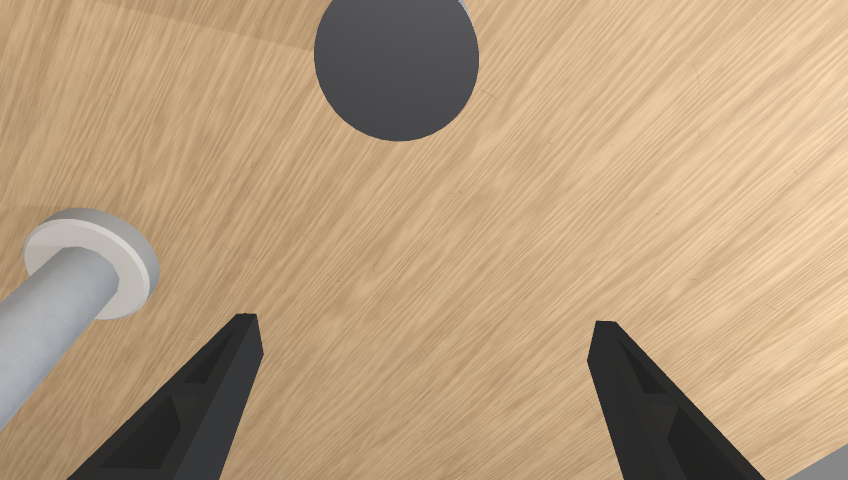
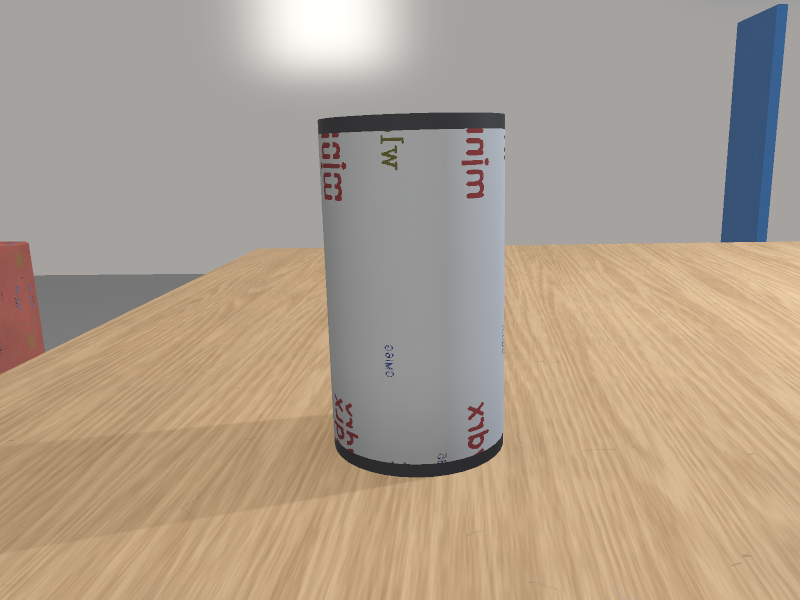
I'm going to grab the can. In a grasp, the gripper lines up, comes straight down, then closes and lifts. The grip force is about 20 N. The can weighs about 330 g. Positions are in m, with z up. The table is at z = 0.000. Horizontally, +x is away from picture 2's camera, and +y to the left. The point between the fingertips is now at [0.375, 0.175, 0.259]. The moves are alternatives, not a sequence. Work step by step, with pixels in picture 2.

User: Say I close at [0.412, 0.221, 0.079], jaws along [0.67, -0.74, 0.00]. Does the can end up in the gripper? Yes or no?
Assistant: Open fingertips: [286, 240] and [418, 223]
Their height above the table: 0.079 m
Way in: clear.
The fingers overlap it by 0.043 m from their tips.
They meet a corner or a slope.
That's too steep for friction to hold.
Answer: No

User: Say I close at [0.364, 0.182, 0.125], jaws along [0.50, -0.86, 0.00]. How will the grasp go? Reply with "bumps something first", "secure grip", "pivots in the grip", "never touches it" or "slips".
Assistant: Open fingertips: [371, 104] and [544, 105]
Their height above the table: 0.125 m
Way in: clear.
Between the pads: nothing. They close 0.003 m short of it.
Answer: never touches it
